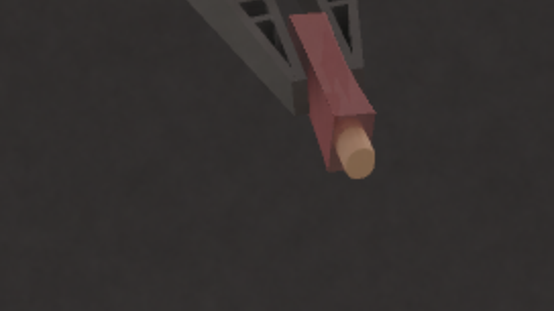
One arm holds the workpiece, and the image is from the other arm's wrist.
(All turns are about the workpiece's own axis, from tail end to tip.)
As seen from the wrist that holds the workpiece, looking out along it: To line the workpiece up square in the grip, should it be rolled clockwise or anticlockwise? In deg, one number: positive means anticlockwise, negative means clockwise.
-8.4
